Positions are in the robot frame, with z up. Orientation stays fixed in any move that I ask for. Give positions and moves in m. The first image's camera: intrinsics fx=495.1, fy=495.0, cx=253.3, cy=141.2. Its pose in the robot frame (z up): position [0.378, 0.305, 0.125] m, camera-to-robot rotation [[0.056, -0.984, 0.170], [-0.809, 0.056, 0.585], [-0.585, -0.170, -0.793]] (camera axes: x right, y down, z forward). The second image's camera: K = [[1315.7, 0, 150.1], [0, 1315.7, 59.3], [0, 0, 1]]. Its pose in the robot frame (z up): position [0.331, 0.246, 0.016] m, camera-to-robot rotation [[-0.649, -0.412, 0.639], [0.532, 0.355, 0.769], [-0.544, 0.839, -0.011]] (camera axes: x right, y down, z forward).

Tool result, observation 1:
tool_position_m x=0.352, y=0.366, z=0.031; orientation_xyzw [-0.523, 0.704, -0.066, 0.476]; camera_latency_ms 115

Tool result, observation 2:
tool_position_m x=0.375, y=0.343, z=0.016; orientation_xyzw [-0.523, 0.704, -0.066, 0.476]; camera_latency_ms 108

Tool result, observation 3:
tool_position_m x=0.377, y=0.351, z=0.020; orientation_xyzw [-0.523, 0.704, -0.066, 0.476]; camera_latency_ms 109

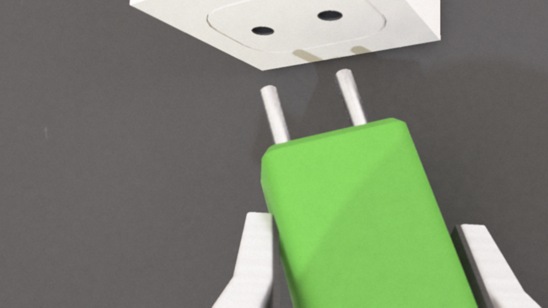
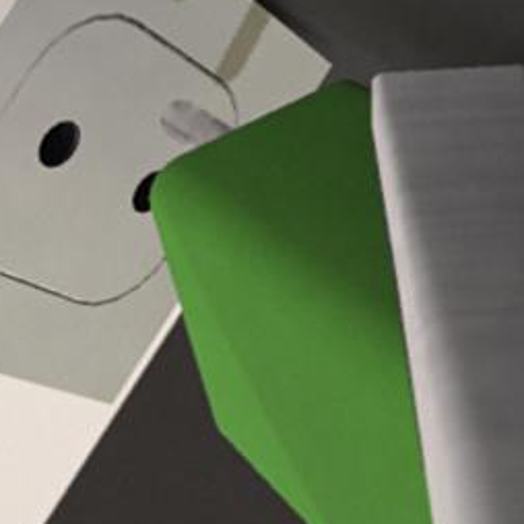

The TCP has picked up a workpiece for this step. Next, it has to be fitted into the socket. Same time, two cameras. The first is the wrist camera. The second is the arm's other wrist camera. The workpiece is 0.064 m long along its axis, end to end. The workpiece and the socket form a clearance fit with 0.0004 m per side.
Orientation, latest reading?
[-0.523, 0.704, -0.066, 0.476]
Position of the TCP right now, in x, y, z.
x=0.377, y=0.351, z=0.020
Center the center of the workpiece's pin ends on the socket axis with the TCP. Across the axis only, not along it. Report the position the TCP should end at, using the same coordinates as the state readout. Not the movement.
x=0.377, y=0.352, z=0.024
